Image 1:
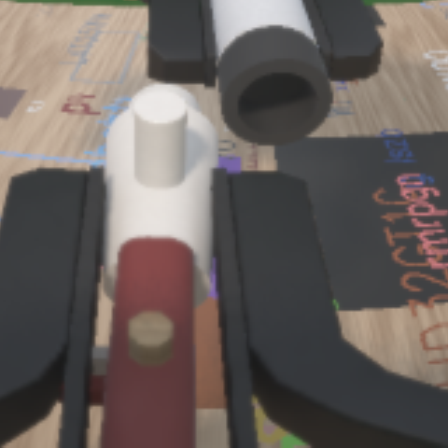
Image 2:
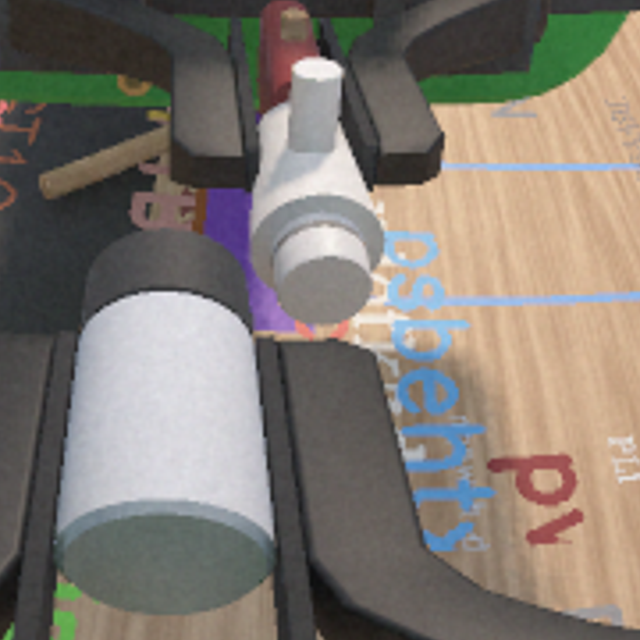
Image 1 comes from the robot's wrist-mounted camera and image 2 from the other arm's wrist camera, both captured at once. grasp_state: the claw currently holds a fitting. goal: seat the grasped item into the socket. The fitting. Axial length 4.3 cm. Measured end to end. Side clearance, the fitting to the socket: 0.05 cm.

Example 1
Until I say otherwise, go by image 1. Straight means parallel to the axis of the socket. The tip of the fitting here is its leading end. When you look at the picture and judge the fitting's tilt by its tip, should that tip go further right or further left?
The tip should go further left.

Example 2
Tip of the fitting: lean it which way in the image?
Left

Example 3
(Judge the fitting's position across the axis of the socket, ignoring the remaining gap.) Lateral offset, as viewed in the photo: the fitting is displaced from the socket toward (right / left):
Left
